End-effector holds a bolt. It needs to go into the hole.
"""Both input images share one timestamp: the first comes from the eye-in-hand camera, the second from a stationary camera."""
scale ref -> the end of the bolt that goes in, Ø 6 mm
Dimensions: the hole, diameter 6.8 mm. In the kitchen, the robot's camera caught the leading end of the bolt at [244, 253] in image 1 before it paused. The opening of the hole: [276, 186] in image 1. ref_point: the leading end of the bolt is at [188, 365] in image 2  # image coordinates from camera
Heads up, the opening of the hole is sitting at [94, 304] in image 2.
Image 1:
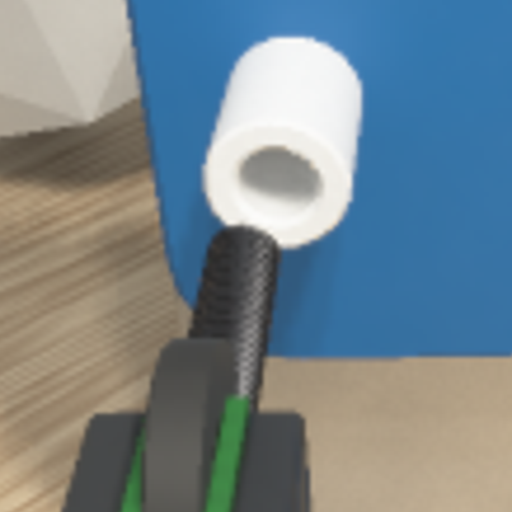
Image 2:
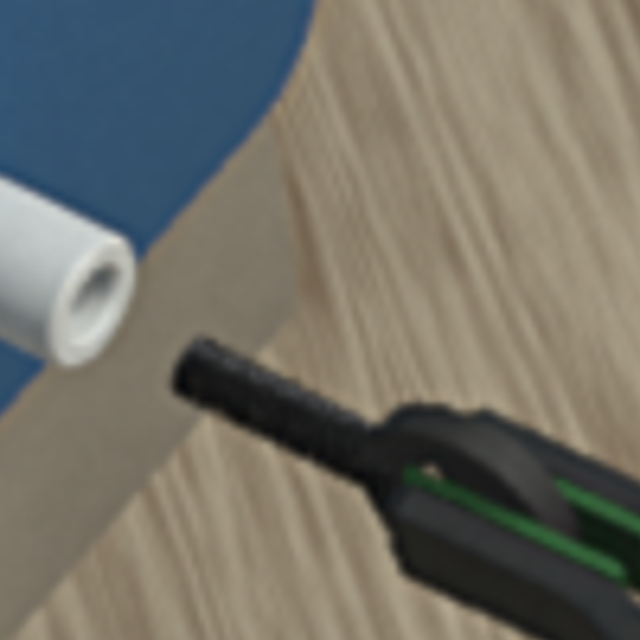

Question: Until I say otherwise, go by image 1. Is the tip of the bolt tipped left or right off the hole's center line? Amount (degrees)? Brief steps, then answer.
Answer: Tip at [244, 253]
20 mm back along its center line: [214, 411]
If it were straight, that would be at [209, 404]
The difference has a component of 5.8 px right
At about 14.57 px/mm, that's 5.8 / 14.57 = 0.4 mm
Its tail end leans asin(0.4 / 20) = 1° that way, so its tip points left
=> Left, 1 degree

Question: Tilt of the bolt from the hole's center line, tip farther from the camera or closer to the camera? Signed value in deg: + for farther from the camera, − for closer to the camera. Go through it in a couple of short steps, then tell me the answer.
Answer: Tip at [244, 253]
20 mm back along its center line: [214, 411]
If it were straight, that would be at [209, 404]
The difference has a component of 5.6 px farther from the camera
At about 11.39 px/mm, that's 5.6 / 11.39 = 0.5 mm
Its tail end leans asin(0.5 / 20) = 1° that way, so its tip points closer to the camera
=> -1

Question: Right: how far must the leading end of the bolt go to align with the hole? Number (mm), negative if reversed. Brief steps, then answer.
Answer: Tip at [244, 253], hole at [276, 186]
Gap along the axis ≈ 11.0 mm
Pushed straight in, it lands at [259, 185]
Its miss has a component of 16.8 px left
Scale that way ≈ 11.99 px/mm
Offset = 16.8 / 11.99 = 1.4 mm
=> +1.4
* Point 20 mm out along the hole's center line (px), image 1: [249, 318]
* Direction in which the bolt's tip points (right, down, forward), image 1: [-0.02, -0.59, 0.81]
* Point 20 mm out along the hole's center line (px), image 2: [282, 398]
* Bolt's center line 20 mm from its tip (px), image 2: [381, 462]
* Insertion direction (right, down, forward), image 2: [-0.84, -0.42, 0.34]
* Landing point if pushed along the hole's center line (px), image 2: [84, 313]
